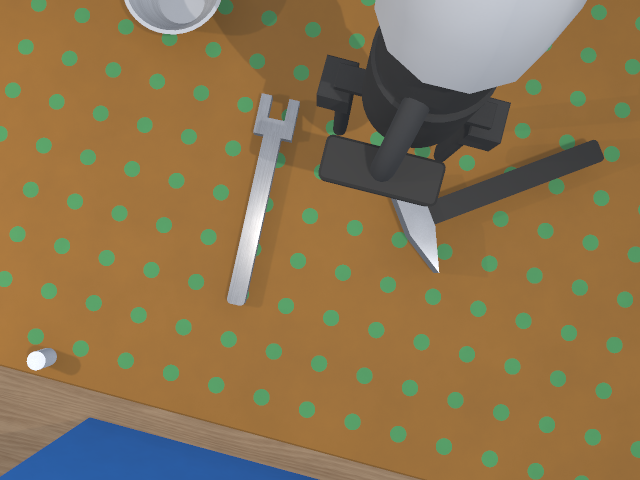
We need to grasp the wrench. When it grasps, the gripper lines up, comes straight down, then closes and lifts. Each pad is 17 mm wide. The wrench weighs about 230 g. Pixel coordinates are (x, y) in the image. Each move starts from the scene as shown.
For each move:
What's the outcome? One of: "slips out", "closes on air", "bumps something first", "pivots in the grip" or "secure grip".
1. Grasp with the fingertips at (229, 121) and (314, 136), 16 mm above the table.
closes on air
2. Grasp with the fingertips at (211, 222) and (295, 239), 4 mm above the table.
secure grip
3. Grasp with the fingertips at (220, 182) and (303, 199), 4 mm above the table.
secure grip
